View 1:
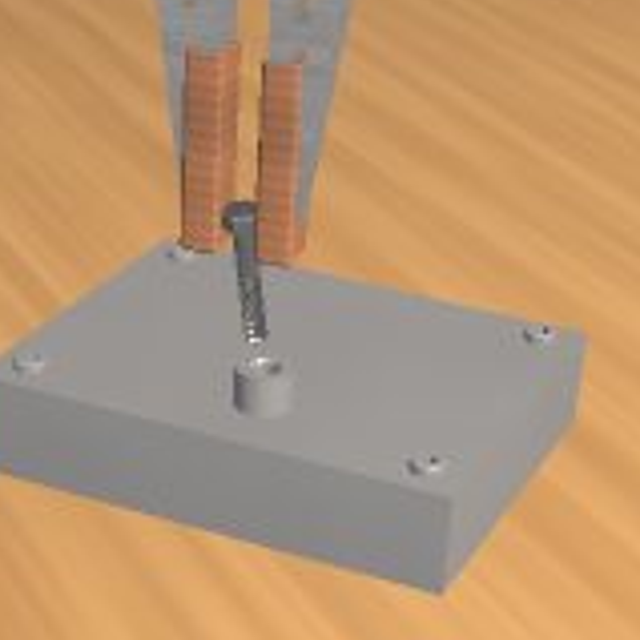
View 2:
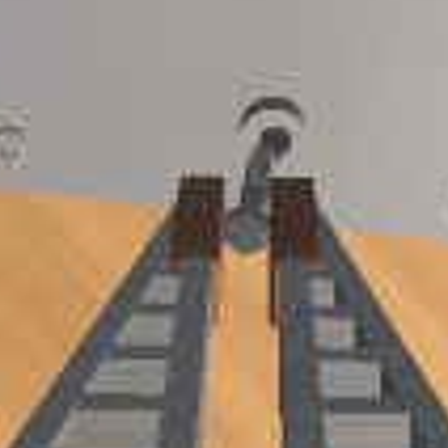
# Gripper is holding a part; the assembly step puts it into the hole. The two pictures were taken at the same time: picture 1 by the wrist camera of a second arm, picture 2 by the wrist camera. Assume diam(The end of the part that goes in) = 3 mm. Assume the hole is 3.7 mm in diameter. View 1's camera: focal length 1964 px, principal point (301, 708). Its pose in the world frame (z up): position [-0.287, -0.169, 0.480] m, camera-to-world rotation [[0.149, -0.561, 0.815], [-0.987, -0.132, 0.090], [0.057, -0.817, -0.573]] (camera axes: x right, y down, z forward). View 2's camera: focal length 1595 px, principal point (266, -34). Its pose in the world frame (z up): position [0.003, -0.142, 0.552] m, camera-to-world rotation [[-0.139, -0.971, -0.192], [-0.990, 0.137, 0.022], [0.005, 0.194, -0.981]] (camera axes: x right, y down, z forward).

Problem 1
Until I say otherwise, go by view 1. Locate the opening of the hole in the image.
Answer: (265, 366)
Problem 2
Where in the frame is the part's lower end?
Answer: (256, 337)
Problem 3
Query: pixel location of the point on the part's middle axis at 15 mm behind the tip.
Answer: (243, 233)
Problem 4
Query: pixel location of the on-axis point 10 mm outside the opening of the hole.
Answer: (268, 294)
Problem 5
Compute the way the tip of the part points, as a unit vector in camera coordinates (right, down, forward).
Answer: [0.09, 0.74, 0.67]
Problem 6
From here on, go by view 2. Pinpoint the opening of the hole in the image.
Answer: (273, 141)
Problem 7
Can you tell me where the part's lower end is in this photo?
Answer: (262, 155)
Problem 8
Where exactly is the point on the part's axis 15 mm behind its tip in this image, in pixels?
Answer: (248, 219)
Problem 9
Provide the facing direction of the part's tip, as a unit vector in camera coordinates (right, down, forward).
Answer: [0.10, -0.35, 0.93]
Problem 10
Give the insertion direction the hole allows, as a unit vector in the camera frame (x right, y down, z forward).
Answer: [-0.01, -0.19, 0.98]
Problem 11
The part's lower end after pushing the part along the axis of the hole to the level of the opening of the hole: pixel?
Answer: (262, 144)
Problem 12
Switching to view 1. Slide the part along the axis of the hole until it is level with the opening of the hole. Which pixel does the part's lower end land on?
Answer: (254, 365)
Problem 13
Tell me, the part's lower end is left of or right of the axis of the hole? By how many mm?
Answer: Left, 1.4 mm
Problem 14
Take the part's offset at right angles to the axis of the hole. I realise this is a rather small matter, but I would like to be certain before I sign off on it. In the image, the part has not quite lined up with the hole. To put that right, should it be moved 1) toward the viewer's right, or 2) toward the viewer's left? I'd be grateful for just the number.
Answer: 1
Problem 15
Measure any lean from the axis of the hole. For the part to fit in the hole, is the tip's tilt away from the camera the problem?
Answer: Yes
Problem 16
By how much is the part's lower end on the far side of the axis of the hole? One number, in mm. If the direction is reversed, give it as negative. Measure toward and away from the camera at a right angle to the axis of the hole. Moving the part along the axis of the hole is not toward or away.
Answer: 0.0
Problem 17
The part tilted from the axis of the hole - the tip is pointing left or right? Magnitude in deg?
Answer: Right, 8 deg
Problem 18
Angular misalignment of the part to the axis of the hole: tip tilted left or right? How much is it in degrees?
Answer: Right, 8 deg
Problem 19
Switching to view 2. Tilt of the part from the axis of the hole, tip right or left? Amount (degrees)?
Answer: Right, 6 deg
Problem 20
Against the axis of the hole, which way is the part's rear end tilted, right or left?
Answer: Left
